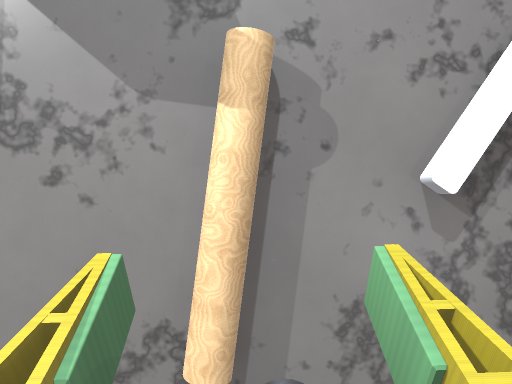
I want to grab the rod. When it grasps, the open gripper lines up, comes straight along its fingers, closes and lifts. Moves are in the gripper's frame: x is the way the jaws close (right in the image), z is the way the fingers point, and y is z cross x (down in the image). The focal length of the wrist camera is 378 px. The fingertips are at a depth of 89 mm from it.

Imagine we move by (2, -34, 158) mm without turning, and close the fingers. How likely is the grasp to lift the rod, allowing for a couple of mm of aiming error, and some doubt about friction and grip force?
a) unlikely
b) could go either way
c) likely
a
